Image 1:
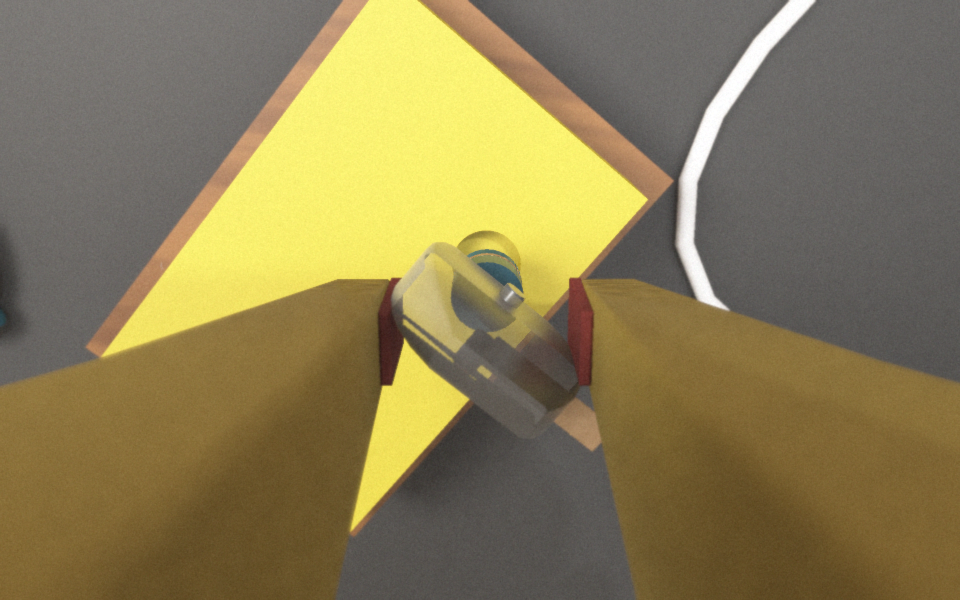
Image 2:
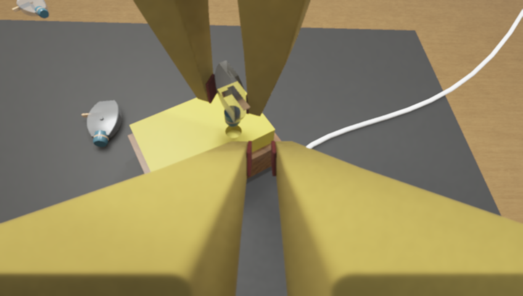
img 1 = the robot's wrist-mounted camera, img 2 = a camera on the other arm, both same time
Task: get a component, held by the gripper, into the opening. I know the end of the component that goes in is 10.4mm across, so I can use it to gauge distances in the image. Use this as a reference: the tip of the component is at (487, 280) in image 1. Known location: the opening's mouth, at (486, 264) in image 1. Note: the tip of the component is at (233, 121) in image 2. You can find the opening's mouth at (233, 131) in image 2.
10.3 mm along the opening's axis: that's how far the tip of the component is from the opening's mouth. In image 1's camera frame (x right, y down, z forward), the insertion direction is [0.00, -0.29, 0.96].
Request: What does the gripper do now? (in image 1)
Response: It's lined up and straight, so push it straight in.
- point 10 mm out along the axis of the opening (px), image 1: (486, 280)
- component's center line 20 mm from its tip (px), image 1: (487, 320)
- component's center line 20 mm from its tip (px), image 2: (231, 100)
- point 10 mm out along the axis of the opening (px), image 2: (232, 121)
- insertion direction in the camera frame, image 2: [-0.03, 0.54, 0.84]
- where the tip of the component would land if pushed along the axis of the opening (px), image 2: (233, 130)
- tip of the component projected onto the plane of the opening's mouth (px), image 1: (487, 263)
